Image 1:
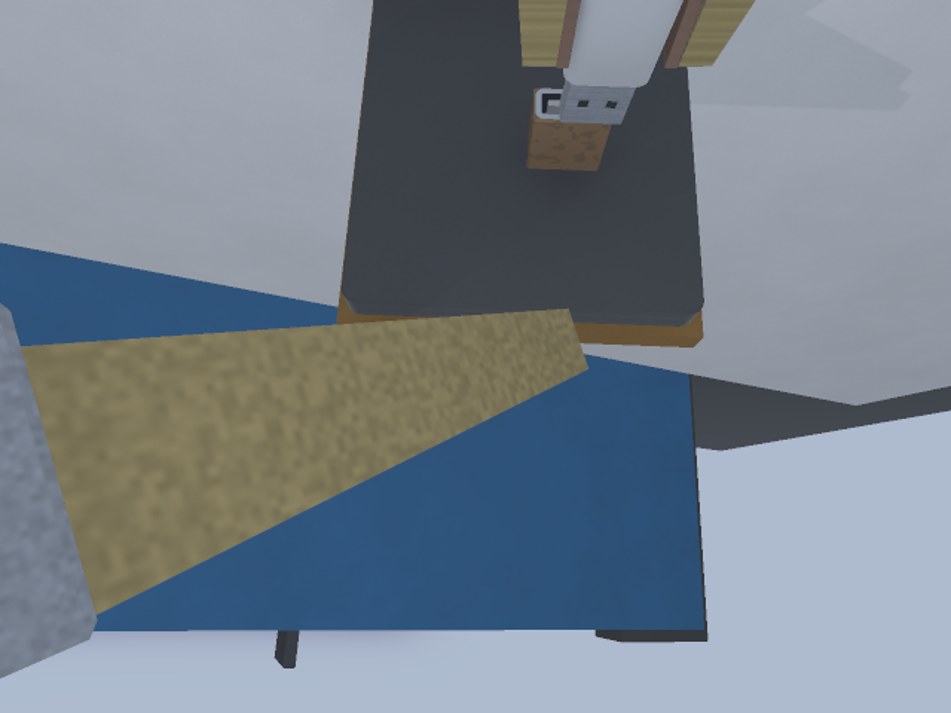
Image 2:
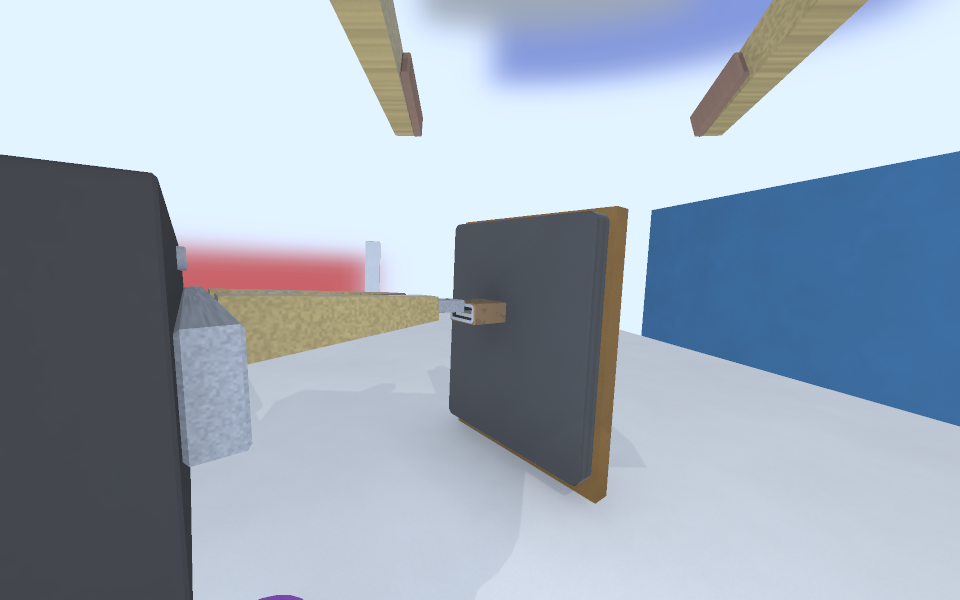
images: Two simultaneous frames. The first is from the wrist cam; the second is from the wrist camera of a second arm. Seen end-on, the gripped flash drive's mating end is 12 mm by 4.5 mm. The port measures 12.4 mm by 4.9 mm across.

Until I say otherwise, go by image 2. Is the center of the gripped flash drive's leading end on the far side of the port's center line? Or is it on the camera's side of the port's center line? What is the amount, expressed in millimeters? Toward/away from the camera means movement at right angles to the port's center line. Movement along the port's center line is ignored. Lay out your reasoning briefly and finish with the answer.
Image 2: tip at [456, 304], port at [461, 312]
Image 1: tip at [589, 114], port at [572, 104]
Let g be the gap along the axis, d the offset away from image 2's camera, and s the offset downward in image 2
s ≈ -3.0 mm
In image 2 it looks 2.0 mm out along the axis: 0.8 g + 0.6 d + 0.01 s = 2.0
In image 1 it looks 3.6 mm across the axis (right is positive): 0.95 d - 0.32 s = 3.6
Solving: g = 0.5 mm, d = 2.8 mm
Answer: 2.8 mm to the far side
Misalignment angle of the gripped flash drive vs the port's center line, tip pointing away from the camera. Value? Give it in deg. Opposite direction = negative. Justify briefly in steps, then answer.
If it were straight, the gripped flash drive would be seen about 54° from end-on
It's seen about 57° from end-on
Its rear end leans 57 - 54 = 3° away from the camera, so its tip points towards the camera
Answer: -3
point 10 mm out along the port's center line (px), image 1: [580, 67]
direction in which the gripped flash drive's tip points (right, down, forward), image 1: [-0.05, 0.30, 0.95]
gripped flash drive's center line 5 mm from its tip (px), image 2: [445, 305]
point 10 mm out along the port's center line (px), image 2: [439, 313]
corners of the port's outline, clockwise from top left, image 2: [452, 304], [471, 307], [471, 320], [452, 316]
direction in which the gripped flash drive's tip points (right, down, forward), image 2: [0.80, -0.01, 0.60]
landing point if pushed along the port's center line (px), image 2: [457, 304]
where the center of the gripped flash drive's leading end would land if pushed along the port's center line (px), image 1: [589, 115]
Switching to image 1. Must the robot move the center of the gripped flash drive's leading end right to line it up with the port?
no
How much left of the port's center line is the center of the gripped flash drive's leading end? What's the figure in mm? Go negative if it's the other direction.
-3.7
